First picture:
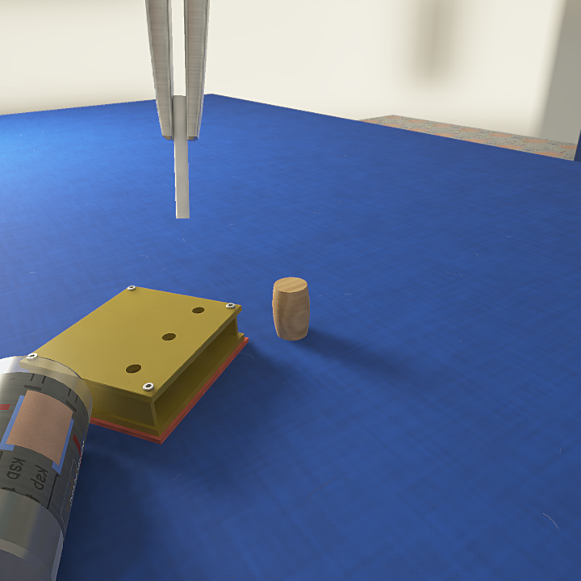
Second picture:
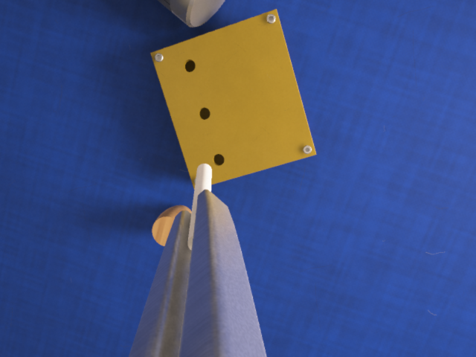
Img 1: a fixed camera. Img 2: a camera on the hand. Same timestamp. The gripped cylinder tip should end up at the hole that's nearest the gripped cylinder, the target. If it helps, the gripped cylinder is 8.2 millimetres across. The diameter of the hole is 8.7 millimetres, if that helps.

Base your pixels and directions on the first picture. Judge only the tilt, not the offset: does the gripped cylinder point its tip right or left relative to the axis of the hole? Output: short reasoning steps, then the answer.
Tip at [182, 218]
50 mm back along its center line: [180, 135]
If it were straight, that would be at [171, 136]
The difference has a component of 9.3 px right
At about 1.71 px/mm, that's 9.3 / 1.71 = 5.4 mm
Its rear end leans asin(5.4 / 50) = 6° that way, so its tip points left
Answer: left
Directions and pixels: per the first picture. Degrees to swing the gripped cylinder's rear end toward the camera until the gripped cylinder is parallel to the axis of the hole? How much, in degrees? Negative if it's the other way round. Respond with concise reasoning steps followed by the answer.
If it were straight, the gripped cylinder would be seen about 71° from end-on
It's seen about 87° from end-on
Its rear end leans 87 - 71 = 16° away from the camera, so its tip points toward the camera
Answer: 16
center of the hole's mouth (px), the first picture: [198, 310]
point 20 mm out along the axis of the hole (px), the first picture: [194, 284]
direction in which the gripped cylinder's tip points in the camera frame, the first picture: [-0.01, 0.98, 0.19]
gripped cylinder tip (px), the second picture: [204, 170]
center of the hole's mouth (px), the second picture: [218, 159]
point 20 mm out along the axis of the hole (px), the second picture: [214, 162]
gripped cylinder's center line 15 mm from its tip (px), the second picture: [203, 181]
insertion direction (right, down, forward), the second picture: [0.10, -0.15, 0.98]
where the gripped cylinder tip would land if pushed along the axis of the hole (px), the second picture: [221, 158]
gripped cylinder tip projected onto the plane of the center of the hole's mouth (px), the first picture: [195, 310]
